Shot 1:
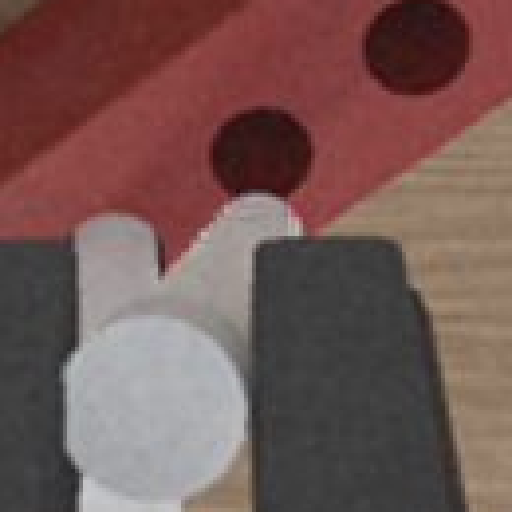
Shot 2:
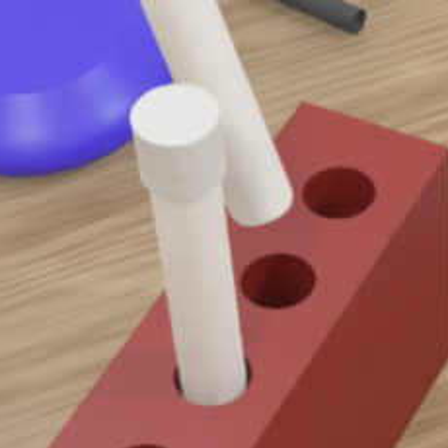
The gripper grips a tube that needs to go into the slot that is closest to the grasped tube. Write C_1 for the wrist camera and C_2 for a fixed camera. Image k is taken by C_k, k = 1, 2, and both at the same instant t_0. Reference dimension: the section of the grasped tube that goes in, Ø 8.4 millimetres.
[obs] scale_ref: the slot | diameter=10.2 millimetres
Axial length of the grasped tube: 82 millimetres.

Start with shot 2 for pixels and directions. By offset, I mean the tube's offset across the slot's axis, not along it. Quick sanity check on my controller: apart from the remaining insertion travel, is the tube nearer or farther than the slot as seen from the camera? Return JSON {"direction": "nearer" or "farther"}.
{"direction": "nearer"}
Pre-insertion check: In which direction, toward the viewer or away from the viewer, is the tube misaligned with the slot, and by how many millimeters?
Toward the viewer, 1.7 mm
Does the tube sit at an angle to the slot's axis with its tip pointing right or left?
right
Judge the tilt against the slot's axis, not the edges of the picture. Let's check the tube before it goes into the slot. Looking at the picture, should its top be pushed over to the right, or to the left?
Right
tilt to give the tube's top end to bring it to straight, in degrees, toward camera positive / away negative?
+17°
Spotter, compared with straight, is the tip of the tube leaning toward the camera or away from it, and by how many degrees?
Toward the camera, 17°
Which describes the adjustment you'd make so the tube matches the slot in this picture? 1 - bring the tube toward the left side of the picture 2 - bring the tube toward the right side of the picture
2
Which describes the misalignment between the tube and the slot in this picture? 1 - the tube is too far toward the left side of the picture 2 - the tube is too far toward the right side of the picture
1
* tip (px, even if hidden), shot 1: [258, 239]
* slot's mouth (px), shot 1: [261, 155]
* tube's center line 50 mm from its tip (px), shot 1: [206, 321]
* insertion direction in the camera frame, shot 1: [0.01, -0.46, 0.89]
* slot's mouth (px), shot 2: [278, 280]
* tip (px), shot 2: [263, 209]
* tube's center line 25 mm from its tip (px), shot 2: [193, 38]
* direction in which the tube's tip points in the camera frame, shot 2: [0.31, 0.76, 0.57]
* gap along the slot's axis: 15.4 mm
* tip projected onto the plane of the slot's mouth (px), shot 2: [272, 290]
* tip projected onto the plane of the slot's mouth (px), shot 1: [246, 168]
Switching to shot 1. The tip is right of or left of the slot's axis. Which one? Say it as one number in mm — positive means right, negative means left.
-1.6
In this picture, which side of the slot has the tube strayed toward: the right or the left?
It has strayed toward the left.
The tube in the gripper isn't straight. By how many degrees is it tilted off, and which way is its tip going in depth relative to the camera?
22°, tip away from the camera
